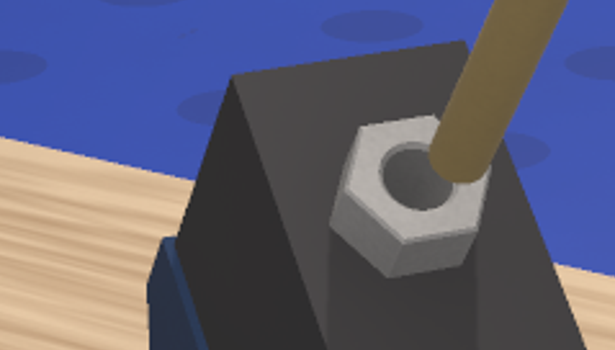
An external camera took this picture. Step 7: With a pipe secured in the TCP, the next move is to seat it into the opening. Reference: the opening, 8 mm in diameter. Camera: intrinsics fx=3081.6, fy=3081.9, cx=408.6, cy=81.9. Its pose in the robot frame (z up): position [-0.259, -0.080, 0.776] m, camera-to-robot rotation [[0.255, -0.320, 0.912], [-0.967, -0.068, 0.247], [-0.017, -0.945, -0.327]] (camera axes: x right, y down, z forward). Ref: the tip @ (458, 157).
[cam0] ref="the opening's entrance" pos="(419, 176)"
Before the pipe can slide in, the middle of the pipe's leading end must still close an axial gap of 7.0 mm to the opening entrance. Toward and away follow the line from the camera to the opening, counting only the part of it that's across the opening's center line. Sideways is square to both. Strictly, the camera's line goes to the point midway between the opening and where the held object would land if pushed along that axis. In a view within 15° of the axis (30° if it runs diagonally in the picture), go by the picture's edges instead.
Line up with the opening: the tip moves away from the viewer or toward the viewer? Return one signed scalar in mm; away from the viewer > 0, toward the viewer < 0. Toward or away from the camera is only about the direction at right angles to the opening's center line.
0.4
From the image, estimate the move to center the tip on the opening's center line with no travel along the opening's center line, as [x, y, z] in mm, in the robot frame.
[0.1, 2.7, 1.4]
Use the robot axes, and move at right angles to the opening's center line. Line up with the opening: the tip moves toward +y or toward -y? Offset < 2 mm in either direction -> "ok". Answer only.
+y
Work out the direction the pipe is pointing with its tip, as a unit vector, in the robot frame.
[0.50, 0.39, -0.78]
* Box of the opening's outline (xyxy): [383, 146, 454, 207]
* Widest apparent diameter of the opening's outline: 73 px
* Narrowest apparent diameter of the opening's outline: 59 px
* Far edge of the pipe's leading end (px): (468, 134)
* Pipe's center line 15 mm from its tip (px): (493, 81)
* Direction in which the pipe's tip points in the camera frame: [-0.23, 0.55, 0.80]
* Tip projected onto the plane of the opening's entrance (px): (442, 191)
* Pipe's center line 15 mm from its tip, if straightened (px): (493, 81)
